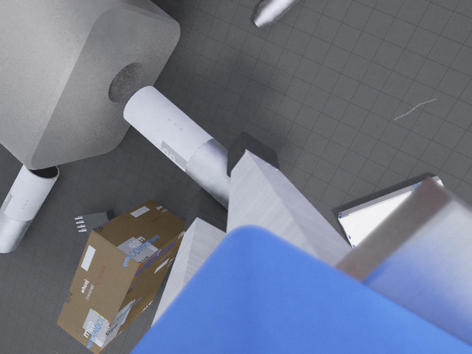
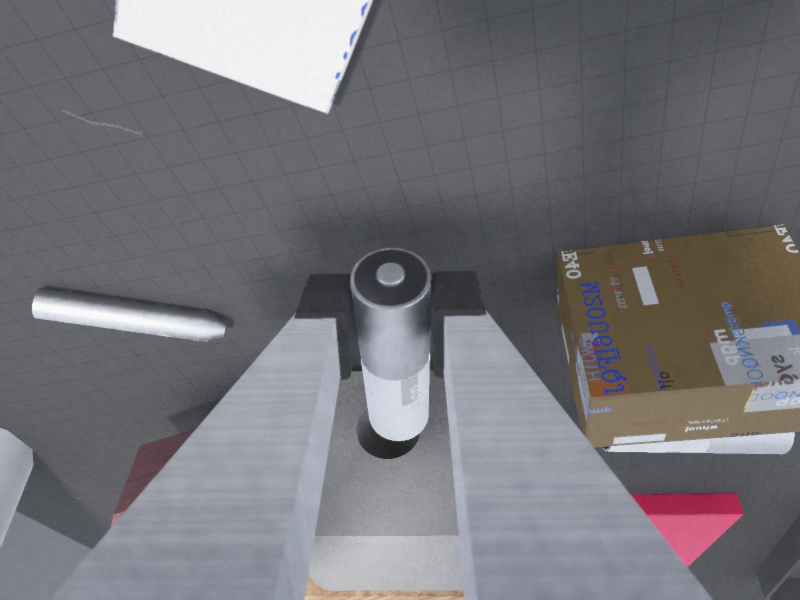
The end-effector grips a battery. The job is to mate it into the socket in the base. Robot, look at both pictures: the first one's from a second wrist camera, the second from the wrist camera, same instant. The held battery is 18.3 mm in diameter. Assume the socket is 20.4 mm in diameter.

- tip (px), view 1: [139, 103]
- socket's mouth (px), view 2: [388, 429]
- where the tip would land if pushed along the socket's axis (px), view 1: [123, 89]
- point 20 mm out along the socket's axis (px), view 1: [161, 112]
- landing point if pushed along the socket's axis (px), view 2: [399, 428]
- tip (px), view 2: [398, 413]

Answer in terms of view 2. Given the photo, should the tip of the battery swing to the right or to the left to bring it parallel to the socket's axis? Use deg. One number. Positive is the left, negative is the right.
0.0
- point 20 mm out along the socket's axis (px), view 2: [385, 397]
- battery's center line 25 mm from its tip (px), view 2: [396, 370]
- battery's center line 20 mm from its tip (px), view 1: [173, 132]
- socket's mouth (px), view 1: [126, 82]
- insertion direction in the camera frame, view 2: [0.03, 0.63, 0.78]

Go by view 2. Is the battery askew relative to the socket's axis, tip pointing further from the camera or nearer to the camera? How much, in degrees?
further, 0.9°

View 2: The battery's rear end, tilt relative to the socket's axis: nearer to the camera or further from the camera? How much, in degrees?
nearer, 0.9°

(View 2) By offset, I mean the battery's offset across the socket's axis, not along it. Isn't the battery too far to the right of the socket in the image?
Yes

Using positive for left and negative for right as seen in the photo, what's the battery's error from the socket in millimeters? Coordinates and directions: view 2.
-3.6 mm

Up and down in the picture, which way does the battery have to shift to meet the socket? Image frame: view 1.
Up

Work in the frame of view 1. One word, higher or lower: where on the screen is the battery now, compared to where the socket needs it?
lower
